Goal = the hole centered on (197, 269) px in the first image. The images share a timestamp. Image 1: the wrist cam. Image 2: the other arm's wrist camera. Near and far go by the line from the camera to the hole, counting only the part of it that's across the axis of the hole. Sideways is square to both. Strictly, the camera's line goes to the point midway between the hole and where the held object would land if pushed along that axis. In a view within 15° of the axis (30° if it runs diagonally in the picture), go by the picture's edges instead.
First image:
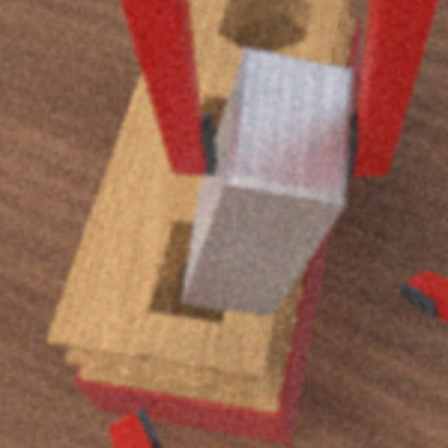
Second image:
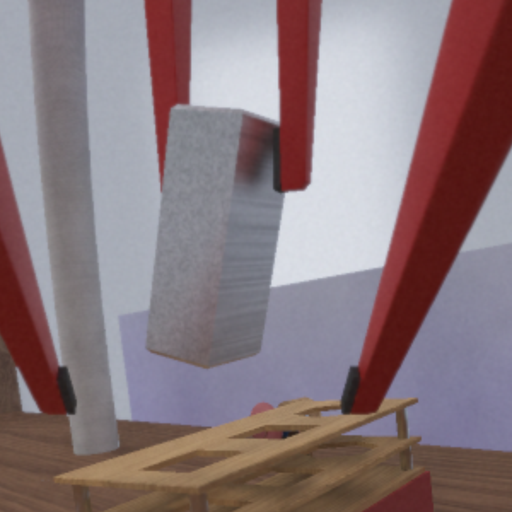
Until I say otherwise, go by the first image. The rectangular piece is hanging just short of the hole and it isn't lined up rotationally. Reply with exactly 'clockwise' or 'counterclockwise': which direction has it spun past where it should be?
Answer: counterclockwise
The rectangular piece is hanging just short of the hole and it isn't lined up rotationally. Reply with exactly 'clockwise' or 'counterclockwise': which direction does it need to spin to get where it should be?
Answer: clockwise
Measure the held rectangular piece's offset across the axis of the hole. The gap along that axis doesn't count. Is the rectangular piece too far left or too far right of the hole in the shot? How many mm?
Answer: Right, 9.7 mm
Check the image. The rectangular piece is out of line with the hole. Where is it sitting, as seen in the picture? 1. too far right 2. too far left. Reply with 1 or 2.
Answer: 1
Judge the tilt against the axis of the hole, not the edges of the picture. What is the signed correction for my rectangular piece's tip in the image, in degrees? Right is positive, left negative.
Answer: 16°
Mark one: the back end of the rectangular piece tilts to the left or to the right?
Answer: right
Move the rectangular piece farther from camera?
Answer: Yes
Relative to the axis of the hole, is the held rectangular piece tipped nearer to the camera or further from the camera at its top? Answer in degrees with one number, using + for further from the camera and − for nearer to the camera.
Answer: -10
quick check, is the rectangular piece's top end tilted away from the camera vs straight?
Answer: no
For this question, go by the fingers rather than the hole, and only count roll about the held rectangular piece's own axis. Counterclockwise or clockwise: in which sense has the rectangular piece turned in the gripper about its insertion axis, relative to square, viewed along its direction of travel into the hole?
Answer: Clockwise
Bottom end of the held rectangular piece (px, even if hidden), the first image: [233, 255]
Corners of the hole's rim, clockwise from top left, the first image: [174, 218], [245, 228], [222, 323], [146, 311]
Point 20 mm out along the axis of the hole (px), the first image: [183, 235]
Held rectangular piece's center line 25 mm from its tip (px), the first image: [253, 210]
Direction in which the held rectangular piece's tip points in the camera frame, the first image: [-0.21, 0.48, 0.85]
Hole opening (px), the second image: [193, 460]
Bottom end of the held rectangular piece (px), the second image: [204, 354]
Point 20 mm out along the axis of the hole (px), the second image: [184, 397]
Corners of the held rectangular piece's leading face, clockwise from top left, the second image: [151, 352], [202, 341], [254, 355], [206, 369]
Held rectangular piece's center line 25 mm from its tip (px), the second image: [216, 264]
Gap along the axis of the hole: 33.1 mm
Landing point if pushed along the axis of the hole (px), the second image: [218, 469]
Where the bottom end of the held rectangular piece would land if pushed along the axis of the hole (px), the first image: [251, 309]
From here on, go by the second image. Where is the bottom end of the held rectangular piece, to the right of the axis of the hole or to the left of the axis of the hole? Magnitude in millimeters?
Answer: 7.2 mm right
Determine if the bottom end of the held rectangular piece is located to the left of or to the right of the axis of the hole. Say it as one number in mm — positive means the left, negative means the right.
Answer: -7.2
